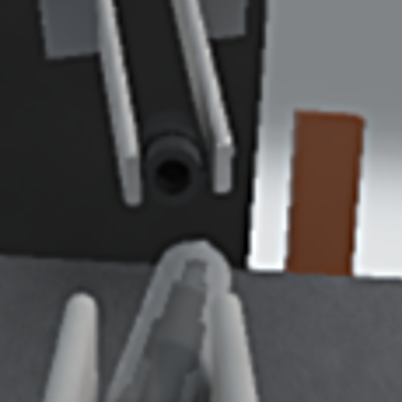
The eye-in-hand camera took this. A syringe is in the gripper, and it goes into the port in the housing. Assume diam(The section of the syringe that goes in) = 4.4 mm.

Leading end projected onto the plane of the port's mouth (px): (196, 206)

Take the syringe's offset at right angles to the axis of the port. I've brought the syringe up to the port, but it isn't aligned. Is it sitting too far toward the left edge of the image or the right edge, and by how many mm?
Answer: The right edge, 4 mm

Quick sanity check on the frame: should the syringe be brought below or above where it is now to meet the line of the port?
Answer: Above

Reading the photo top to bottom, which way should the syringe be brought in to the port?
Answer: Toward the top
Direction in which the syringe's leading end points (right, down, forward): [0.11, -0.11, 0.99]
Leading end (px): (200, 252)
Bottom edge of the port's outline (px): (172, 195)

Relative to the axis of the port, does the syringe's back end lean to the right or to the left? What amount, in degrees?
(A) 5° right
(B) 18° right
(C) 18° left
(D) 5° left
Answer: D

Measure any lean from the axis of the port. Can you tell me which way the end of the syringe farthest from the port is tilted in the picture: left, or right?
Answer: Left
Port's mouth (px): (172, 177)
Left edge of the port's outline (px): (153, 177)
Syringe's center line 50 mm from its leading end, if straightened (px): (211, 365)
